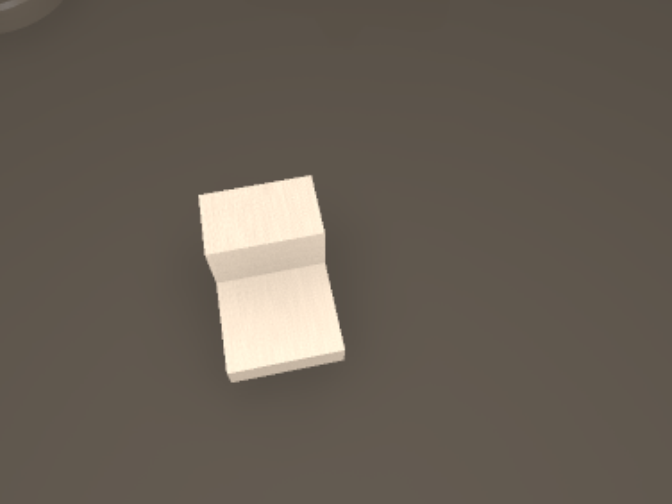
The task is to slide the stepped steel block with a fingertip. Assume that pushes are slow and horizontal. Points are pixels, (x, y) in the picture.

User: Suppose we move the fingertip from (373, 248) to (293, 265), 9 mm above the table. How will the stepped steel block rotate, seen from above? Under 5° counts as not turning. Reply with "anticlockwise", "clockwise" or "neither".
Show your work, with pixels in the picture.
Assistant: In the picture, it goes mostly left.
The center of mass is at (269, 263). Projected to the push's height, it's at (271, 271).
The push's line passes through the center of mass.
Pushing left, through the center of mass, slides it with almost no turn.
Answer: neither
